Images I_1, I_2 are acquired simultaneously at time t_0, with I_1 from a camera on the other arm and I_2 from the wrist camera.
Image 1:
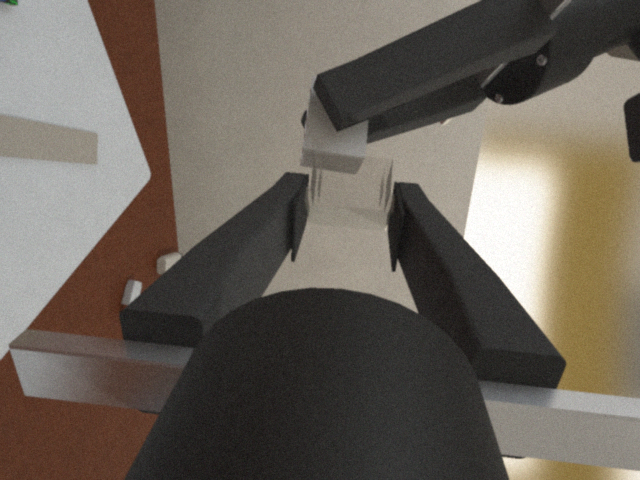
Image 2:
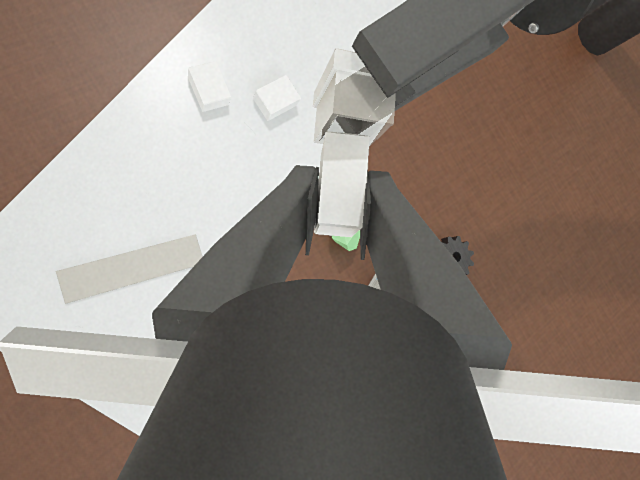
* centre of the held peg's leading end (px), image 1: (331, 163)
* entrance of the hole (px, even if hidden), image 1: (352, 167)
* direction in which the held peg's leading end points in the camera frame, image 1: [-0.11, 0.96, -0.27]
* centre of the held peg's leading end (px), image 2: (343, 144)
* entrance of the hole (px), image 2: (350, 134)
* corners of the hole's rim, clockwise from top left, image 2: (338, 117), (383, 125), (360, 148), (321, 141)
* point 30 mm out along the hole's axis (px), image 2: (344, 207)
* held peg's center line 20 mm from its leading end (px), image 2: (339, 190)
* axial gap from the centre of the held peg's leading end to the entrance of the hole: 1.0 mm
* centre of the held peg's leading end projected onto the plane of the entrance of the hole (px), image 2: (343, 141)
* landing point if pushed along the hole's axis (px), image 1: (330, 165)
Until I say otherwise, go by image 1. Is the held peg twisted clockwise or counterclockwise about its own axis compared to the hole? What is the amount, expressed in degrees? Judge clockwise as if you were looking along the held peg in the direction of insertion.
9.2 deg counterclockwise
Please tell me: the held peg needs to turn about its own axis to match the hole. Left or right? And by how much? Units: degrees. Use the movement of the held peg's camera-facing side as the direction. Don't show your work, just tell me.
9.2 deg left
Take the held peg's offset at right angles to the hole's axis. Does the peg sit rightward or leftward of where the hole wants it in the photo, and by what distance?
Leftward, 9.6 mm
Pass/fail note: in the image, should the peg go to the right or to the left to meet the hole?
To the right
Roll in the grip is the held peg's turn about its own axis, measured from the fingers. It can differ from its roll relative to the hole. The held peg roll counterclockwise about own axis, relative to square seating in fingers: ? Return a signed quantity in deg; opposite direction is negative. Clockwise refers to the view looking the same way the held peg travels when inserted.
-5.5
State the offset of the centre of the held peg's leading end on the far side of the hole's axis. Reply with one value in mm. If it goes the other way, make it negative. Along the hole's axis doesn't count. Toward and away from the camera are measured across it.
0.2
